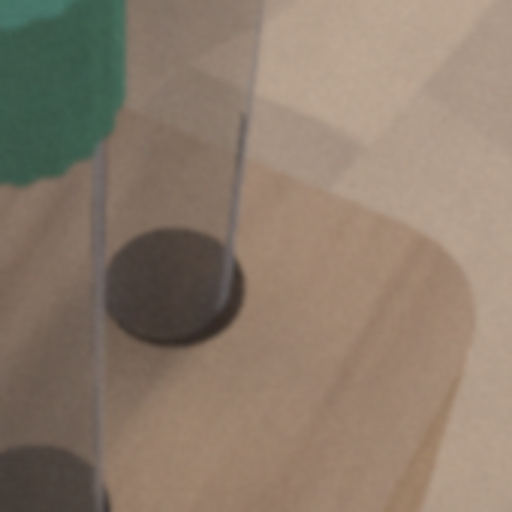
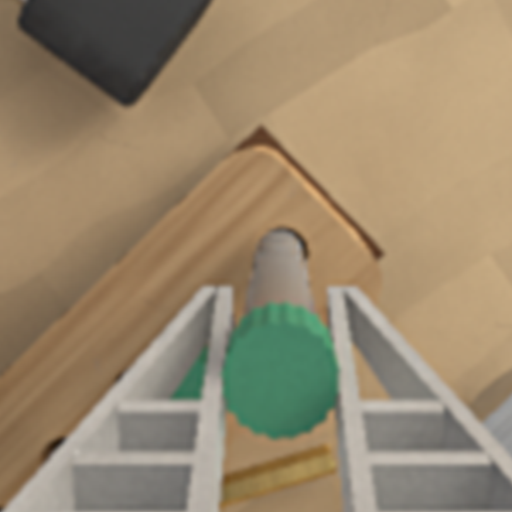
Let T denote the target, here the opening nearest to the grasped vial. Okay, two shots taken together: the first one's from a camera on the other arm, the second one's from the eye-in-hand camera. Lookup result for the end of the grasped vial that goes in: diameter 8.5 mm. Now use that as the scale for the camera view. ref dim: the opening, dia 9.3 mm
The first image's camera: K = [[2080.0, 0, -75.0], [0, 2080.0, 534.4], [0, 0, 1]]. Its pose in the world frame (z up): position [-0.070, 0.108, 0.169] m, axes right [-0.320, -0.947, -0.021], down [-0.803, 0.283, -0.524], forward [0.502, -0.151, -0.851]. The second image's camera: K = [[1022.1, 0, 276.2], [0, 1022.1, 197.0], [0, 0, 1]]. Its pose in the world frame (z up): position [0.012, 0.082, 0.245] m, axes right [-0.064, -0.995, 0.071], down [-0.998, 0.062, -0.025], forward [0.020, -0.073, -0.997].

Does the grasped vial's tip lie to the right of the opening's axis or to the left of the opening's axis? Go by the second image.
left
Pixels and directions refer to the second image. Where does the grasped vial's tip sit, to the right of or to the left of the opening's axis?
left
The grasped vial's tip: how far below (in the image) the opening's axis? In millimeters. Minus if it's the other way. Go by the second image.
0
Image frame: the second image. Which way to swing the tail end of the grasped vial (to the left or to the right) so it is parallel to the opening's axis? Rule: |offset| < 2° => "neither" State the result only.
neither
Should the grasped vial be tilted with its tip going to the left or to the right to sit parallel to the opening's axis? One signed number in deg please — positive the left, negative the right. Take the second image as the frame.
-1
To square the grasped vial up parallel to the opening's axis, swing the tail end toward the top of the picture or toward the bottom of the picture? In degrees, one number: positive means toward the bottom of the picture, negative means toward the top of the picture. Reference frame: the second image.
-1
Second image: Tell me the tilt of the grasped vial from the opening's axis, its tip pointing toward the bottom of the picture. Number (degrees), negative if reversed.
-1
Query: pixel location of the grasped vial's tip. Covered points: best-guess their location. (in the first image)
[163, 287]
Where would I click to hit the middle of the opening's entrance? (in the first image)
[173, 287]
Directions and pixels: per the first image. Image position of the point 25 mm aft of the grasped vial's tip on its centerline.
[180, 38]
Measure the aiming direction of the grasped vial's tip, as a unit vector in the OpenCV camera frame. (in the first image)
[0.07, 0.43, 0.90]
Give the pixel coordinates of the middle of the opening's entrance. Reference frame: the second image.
[282, 252]
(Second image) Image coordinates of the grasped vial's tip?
[278, 252]
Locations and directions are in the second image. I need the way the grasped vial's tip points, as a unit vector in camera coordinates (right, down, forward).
[0.00, -0.07, 1.00]
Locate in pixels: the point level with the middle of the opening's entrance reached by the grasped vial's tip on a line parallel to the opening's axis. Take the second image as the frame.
[278, 252]
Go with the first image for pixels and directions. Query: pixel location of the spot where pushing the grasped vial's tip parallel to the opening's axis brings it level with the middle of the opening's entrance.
[163, 288]
